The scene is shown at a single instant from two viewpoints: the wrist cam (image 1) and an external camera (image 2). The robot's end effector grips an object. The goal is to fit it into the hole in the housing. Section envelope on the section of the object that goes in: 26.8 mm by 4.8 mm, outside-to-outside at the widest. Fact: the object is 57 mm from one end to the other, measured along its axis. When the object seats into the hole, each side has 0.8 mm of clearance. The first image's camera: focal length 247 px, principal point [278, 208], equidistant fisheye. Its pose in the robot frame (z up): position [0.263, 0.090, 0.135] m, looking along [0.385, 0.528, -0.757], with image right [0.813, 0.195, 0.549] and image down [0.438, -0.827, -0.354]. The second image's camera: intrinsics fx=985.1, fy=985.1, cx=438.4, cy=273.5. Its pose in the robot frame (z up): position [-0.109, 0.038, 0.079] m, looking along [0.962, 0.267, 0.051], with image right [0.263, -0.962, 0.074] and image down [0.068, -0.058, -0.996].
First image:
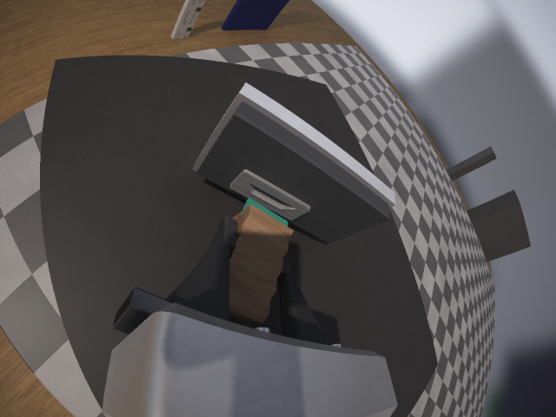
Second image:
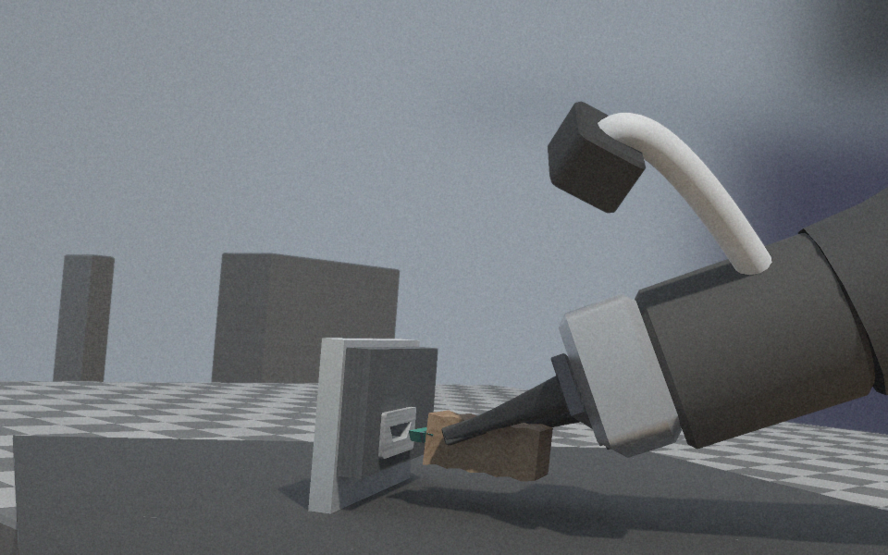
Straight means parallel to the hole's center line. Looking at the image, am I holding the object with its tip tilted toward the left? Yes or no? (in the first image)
No
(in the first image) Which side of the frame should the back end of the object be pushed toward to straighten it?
Right
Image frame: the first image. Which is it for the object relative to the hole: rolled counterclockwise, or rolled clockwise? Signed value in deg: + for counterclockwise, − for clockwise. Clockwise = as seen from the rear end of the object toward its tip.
-1
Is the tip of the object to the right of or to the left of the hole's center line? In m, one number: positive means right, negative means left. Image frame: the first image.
0.0000
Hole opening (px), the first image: [270, 198]
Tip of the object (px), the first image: [266, 211]
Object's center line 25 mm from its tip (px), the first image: [251, 252]
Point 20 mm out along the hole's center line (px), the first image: [261, 230]
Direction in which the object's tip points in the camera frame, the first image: [0.28, -0.81, 0.52]
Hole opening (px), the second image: [400, 431]
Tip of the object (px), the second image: [418, 433]
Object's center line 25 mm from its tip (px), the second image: [472, 442]
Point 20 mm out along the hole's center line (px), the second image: [444, 436]
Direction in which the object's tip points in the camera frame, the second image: [-0.94, -0.09, 0.34]
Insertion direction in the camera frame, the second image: [-0.96, -0.06, 0.27]
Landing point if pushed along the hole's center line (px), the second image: [400, 431]
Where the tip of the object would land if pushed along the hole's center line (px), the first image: [270, 199]
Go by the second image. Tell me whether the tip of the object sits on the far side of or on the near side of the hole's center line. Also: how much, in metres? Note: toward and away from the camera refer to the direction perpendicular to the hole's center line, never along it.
Far side, 0.0001 m
